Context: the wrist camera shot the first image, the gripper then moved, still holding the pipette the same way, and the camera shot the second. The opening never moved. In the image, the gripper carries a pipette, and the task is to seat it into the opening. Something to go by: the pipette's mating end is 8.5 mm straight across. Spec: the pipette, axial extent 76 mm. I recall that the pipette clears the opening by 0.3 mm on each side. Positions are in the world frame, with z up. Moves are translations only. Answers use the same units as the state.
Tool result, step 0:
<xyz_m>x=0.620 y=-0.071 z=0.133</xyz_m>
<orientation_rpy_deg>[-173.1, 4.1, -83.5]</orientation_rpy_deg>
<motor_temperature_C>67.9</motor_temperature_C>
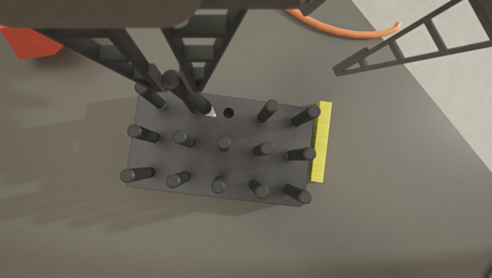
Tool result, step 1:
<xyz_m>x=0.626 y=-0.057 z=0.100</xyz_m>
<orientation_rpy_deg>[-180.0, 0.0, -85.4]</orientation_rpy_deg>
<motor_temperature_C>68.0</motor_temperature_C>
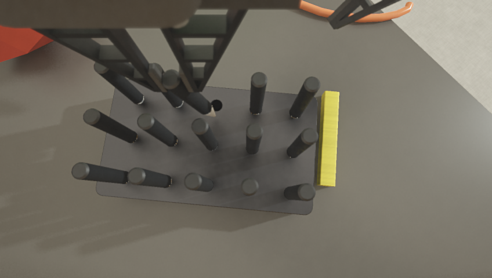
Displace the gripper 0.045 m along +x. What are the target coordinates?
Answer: x=0.671 y=-0.057 z=0.100
